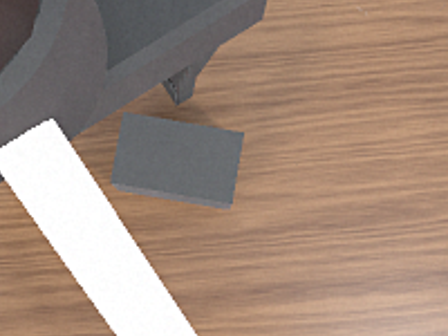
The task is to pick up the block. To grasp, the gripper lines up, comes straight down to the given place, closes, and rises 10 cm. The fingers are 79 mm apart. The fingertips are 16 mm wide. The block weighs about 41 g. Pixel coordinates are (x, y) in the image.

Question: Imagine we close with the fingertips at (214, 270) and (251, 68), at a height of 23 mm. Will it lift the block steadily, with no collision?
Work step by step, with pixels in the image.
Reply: Way in: clear.
The fingers overlap it by 15 mm from their tips.
Width at the pads: 26 mm
Once gripped, the pads press on it head-on.
Weight: about 41 g
Center of mass: (178, 163), 20 mm horizontally from the middle of where it's gripped
The pads can hold that.
Answer: Yes.
